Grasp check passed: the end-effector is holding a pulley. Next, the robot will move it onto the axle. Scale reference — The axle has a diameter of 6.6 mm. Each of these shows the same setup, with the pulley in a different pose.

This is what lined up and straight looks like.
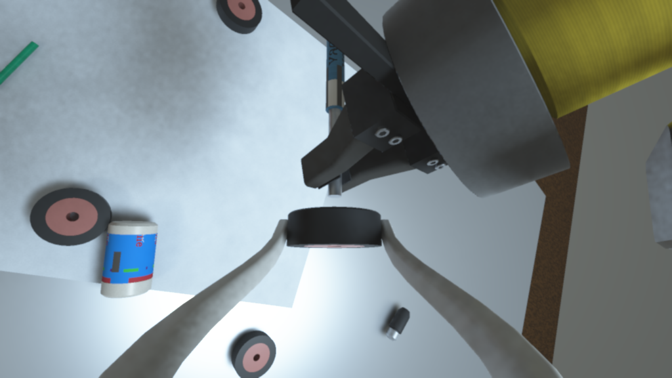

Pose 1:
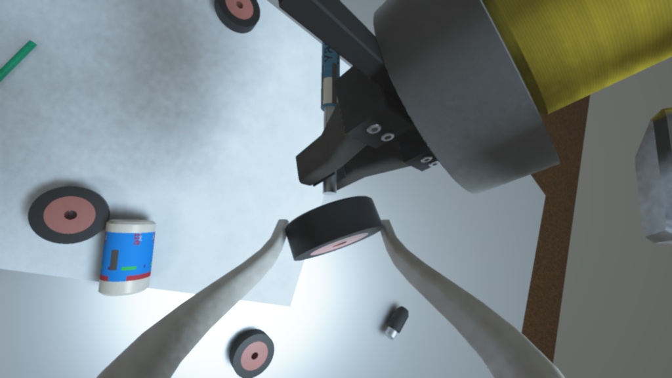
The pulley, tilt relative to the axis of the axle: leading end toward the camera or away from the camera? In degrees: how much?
away, 4°
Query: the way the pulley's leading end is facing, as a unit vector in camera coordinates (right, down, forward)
[-0.34, -0.90, 0.28]
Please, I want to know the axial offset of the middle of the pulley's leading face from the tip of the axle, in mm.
9.9 mm

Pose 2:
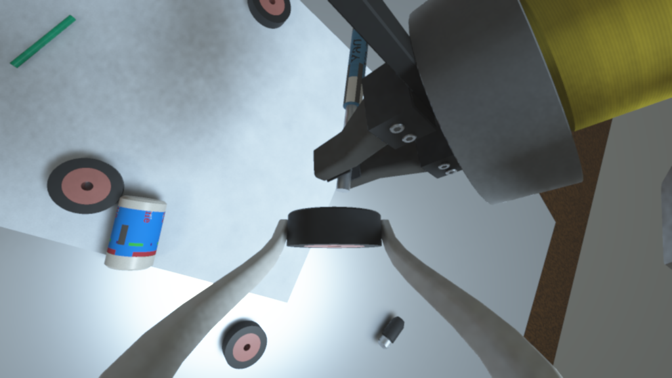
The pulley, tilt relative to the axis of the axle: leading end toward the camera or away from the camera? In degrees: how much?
toward, 1°
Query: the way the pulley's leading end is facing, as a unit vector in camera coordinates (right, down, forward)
[0.00, -0.97, 0.24]
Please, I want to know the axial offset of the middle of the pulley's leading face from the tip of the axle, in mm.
11.8 mm

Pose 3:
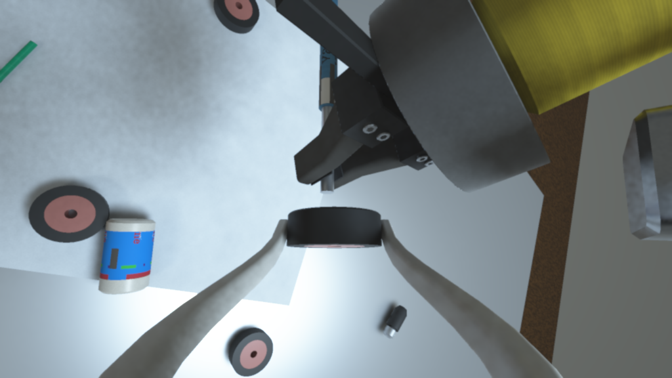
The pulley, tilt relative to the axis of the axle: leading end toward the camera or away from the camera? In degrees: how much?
0°
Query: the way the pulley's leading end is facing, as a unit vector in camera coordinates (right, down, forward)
[0.00, -0.97, 0.24]
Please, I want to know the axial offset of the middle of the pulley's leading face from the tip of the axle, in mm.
10.9 mm

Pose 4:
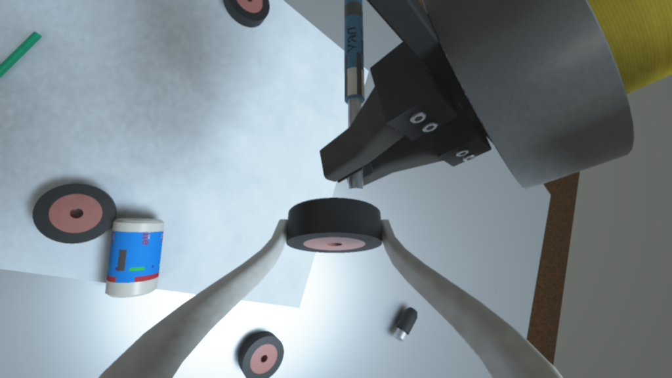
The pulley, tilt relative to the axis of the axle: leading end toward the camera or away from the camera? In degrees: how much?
away, 9°
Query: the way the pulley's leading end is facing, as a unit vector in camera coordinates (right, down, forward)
[-0.01, -0.92, 0.39]
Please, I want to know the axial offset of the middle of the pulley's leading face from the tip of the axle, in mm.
9.2 mm

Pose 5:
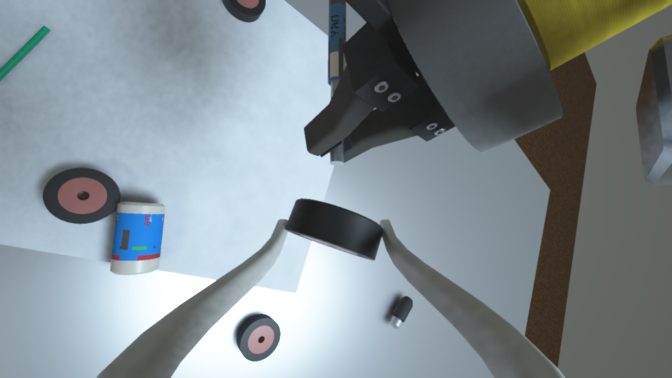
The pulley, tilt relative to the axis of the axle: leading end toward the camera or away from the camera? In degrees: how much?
0°
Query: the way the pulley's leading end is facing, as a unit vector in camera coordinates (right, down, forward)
[0.32, -0.92, 0.24]
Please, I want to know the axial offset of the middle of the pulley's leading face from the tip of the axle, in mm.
24.9 mm

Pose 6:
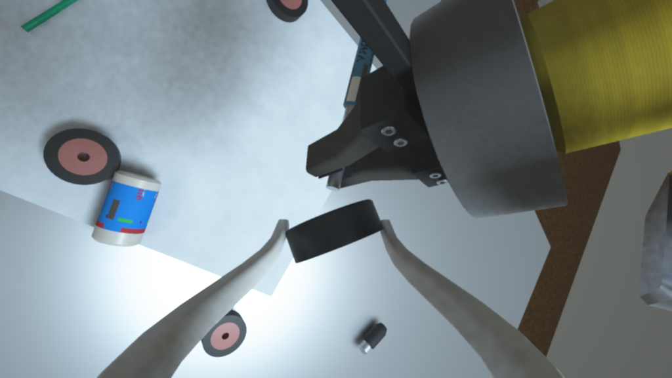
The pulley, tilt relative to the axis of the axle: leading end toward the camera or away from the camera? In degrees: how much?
toward, 4°
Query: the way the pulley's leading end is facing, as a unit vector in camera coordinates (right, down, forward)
[-0.36, -0.92, 0.14]
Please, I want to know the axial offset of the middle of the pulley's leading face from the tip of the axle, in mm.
12.8 mm

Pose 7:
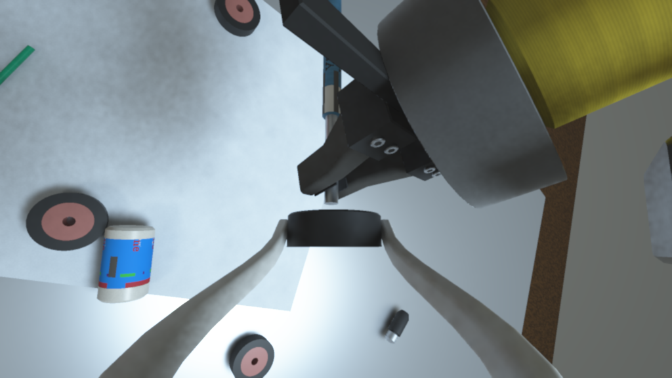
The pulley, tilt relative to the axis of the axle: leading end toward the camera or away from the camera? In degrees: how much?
toward, 3°
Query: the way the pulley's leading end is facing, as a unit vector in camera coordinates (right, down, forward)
[0.00, -0.98, 0.20]
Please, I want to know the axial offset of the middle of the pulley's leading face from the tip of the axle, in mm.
5.3 mm
